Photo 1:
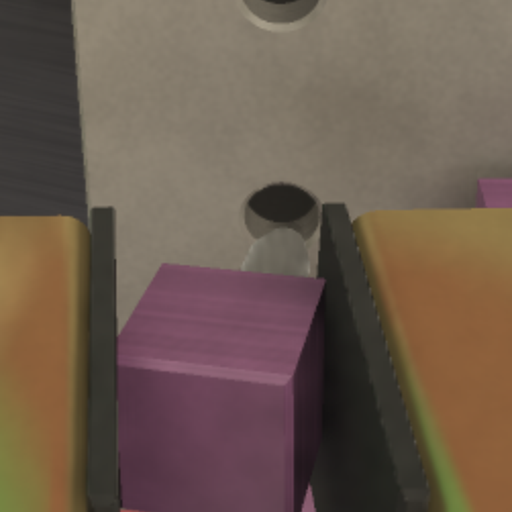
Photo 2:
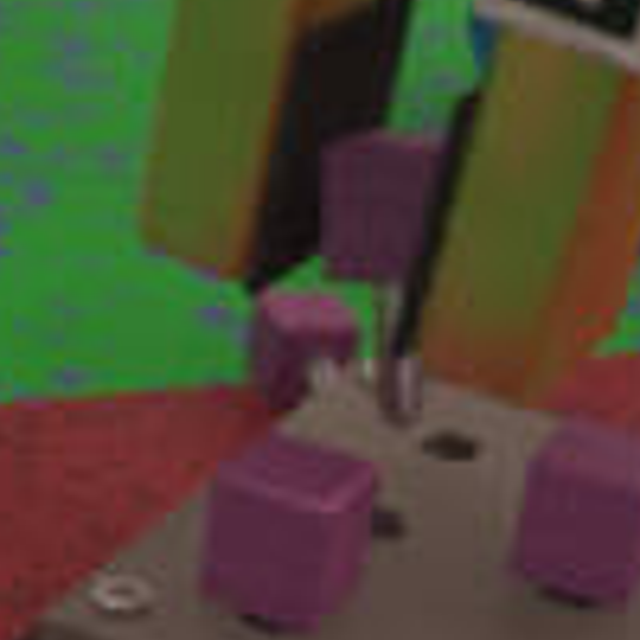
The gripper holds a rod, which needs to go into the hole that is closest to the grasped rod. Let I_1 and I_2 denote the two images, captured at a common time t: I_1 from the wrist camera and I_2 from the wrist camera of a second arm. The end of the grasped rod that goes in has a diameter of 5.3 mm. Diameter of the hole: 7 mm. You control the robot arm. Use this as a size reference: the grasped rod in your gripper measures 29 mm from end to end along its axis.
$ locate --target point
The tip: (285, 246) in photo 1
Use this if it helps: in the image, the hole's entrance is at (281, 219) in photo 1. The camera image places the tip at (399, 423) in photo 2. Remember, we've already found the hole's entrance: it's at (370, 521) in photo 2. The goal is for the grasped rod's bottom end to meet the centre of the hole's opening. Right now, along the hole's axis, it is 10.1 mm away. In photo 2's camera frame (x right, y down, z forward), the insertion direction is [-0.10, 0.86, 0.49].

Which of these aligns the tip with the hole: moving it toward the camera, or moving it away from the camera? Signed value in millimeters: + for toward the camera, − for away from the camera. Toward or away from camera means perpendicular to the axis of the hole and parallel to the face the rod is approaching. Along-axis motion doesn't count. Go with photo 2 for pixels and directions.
3

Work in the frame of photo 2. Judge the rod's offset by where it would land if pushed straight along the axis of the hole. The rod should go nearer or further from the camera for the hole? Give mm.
Nearer, 3 mm.

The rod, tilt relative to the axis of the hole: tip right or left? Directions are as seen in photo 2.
Right

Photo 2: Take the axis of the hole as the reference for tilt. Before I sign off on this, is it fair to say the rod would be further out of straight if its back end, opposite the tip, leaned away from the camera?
Yes

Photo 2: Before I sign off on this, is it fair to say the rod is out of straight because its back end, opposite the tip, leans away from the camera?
Yes

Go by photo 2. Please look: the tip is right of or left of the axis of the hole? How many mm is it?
Right, 1 mm

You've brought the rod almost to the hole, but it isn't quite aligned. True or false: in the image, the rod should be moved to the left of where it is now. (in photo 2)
True

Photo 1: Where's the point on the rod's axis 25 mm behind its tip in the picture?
(215, 412)

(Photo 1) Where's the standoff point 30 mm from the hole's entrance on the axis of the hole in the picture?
(285, 441)

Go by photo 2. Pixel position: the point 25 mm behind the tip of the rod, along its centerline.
(400, 180)

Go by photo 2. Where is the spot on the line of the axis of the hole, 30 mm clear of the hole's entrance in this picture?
(414, 252)

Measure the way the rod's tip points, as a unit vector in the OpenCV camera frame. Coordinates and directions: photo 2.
[0.03, 0.94, 0.33]

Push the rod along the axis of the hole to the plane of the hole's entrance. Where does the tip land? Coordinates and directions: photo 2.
(385, 509)

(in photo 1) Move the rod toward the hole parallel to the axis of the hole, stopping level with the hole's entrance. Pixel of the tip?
(284, 186)

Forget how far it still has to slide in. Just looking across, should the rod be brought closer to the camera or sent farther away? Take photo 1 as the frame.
farther away

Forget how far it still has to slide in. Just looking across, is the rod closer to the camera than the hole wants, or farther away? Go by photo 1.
closer
